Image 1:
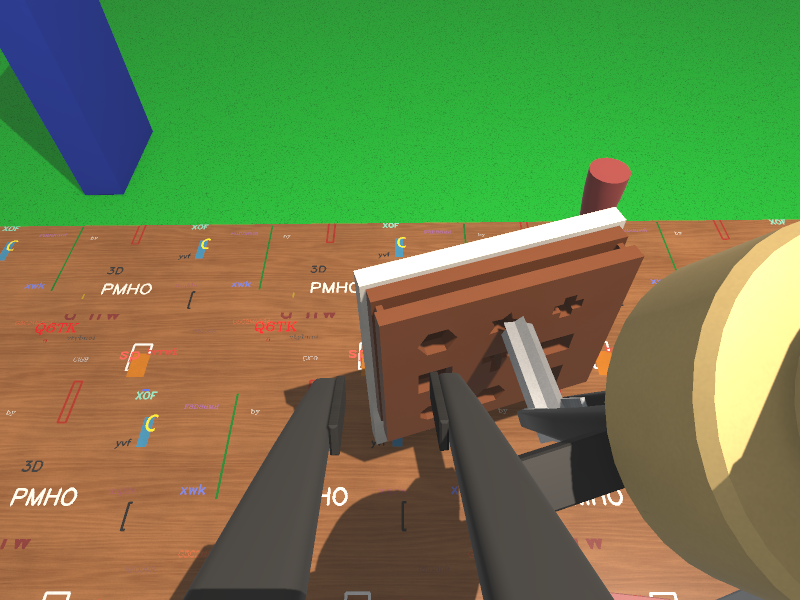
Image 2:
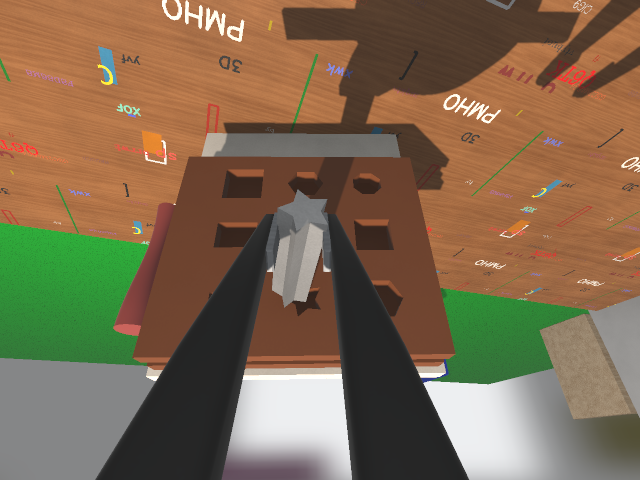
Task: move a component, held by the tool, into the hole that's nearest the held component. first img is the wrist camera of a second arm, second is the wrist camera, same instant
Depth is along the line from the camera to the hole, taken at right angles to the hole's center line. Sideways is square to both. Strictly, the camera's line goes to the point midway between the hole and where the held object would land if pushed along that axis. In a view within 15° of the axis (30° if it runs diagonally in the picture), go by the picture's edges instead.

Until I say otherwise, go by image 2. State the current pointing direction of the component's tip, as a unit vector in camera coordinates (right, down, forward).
[-0.15, 0.54, 0.83]
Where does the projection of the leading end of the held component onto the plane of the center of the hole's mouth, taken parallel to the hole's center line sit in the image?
(290, 291)
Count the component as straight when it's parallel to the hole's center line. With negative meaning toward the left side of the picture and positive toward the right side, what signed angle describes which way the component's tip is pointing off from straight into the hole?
-7°
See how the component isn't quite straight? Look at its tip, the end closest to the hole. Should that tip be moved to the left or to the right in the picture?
Right
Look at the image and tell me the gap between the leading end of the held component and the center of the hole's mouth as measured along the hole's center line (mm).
1 mm
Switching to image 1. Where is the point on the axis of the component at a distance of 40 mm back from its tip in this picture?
(544, 399)
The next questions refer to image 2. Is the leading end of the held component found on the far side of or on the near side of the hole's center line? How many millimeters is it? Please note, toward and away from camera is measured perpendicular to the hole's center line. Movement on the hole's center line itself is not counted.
Far side, 4 mm
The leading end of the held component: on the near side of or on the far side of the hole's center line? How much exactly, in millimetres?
Far side, 4 mm
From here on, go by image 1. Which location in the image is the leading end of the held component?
(515, 326)
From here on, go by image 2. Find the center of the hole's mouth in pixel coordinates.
(304, 298)
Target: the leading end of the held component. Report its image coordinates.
(290, 291)
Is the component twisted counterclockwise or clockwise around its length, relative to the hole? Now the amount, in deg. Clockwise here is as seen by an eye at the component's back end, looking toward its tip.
0 deg
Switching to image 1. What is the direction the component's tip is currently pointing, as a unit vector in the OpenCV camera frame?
[-0.18, -0.76, 0.62]
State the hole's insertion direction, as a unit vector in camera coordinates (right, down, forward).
[-0.30, -0.74, 0.60]
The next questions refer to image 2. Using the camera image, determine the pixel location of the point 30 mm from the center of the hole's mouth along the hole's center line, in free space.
(302, 264)
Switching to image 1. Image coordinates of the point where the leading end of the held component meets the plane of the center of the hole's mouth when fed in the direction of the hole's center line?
(514, 324)
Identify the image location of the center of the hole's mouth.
(504, 324)
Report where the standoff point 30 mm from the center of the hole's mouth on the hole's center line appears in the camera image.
(532, 376)
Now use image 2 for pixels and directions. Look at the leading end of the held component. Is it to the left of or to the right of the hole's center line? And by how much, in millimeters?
Left, 6 mm
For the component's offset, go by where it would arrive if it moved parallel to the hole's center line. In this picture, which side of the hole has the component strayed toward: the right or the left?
It has strayed toward the left.
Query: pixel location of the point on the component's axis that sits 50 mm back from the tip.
(303, 224)
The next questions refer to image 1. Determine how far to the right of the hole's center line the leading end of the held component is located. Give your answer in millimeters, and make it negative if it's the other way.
4
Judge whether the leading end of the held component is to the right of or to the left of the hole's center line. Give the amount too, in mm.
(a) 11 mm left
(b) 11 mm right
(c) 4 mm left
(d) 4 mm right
d
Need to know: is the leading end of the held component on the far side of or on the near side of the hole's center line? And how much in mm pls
Far side, 5 mm
